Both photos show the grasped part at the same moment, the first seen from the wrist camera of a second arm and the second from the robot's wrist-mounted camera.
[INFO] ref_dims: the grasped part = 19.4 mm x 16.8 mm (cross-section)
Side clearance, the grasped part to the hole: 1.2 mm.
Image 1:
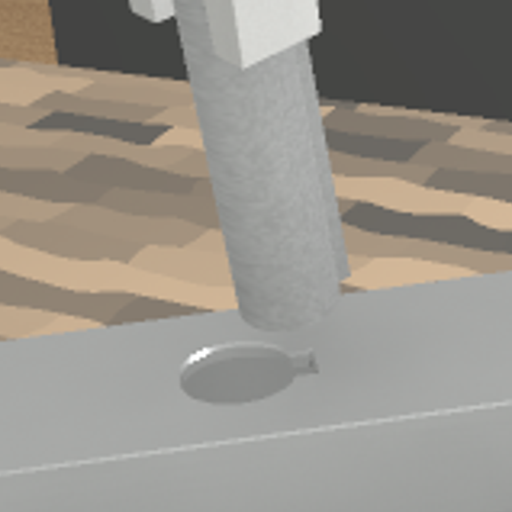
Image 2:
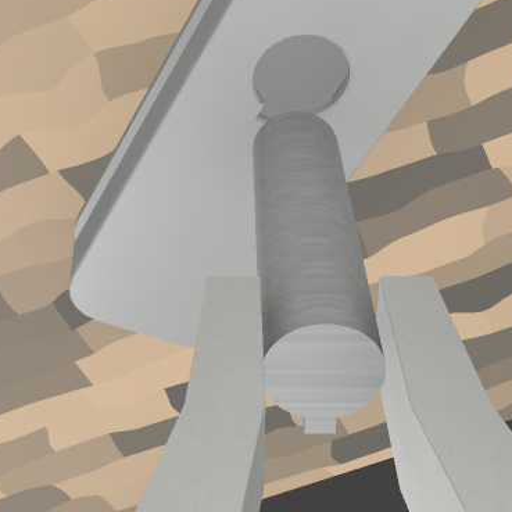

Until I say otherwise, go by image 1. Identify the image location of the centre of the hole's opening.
(237, 371)
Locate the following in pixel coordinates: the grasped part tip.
(289, 300)
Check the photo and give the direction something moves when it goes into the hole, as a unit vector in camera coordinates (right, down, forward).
[0.12, 0.96, 0.24]
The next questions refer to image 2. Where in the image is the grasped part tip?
(295, 149)
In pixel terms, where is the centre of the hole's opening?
(302, 78)
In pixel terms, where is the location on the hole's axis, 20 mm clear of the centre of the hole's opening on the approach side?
(318, 137)
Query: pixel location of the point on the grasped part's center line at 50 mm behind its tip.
(316, 316)
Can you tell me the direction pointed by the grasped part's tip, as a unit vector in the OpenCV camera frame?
[0.00, -0.45, 0.89]
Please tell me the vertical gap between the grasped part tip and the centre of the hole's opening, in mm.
10 mm
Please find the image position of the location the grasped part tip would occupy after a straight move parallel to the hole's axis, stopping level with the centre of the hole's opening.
(288, 120)
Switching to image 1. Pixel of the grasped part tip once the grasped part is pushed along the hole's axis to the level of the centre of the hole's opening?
(295, 355)
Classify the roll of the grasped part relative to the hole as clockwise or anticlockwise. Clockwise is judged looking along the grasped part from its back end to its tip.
anticlockwise
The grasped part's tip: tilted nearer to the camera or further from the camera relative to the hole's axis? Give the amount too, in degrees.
further, 7.6 degrees
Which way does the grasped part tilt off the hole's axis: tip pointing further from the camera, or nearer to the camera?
further
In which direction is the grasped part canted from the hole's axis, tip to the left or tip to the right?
right
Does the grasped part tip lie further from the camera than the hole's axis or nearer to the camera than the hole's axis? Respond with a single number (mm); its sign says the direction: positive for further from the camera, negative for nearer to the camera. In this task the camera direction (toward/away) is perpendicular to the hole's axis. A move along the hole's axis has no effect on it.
3
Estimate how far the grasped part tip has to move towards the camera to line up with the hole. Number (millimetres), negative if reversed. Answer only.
3
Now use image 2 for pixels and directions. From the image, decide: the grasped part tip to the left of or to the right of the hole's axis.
left
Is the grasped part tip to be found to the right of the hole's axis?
no
